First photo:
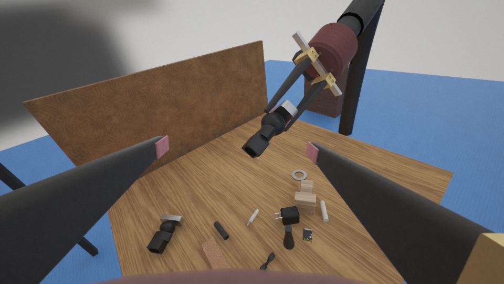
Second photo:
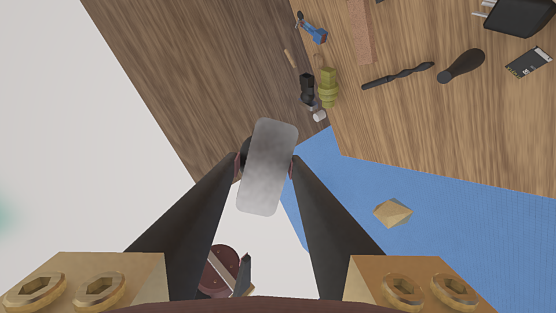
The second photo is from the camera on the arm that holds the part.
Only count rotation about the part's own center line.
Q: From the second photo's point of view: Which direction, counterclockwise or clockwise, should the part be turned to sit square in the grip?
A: counterclockwise
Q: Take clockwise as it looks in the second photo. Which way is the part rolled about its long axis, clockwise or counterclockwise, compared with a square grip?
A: clockwise
